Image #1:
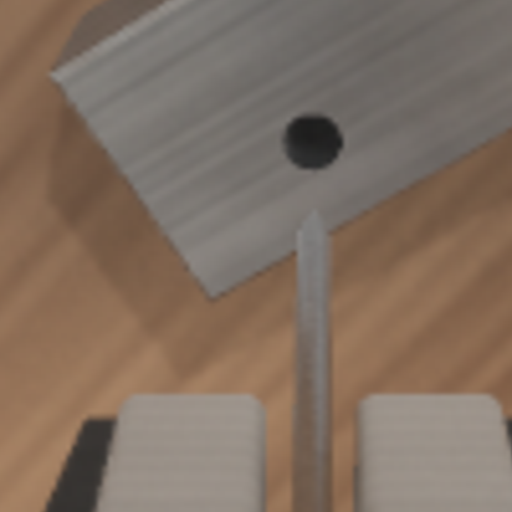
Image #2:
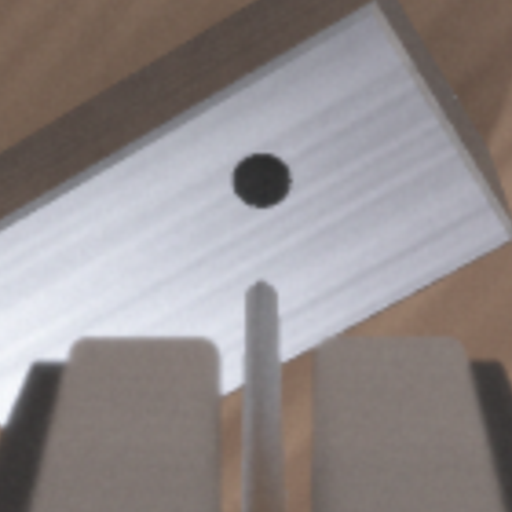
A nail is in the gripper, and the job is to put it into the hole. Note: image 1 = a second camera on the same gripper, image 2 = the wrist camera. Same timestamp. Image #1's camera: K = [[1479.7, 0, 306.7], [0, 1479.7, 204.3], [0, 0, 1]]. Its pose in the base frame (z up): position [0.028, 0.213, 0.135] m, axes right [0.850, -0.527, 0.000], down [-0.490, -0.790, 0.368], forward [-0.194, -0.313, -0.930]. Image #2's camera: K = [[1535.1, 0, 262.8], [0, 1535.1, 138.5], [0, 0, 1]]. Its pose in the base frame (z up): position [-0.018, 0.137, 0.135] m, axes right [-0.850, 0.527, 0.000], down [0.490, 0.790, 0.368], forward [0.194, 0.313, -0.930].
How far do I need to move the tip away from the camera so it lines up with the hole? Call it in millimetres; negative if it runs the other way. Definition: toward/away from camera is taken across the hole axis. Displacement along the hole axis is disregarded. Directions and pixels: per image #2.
-0.5
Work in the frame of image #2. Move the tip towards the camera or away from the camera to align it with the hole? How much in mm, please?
0.5 mm towards
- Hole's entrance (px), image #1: [312, 142]
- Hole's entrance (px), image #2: [261, 180]
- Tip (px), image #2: [261, 281]
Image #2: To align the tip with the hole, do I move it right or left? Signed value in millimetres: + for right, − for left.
0.0
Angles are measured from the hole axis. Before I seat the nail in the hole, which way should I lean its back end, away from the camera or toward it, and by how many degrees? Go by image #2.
Away from the camera, by 7 degrees.
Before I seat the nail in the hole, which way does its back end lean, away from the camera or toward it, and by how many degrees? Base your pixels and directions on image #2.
Toward the camera, by 7 degrees.
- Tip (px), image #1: [313, 213]
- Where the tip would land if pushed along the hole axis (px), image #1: [312, 136]
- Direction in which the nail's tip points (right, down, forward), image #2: [-0.01, -0.25, 0.97]
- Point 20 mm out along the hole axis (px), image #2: [261, 295]
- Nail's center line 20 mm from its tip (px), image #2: [262, 399]
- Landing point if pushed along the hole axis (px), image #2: [261, 186]
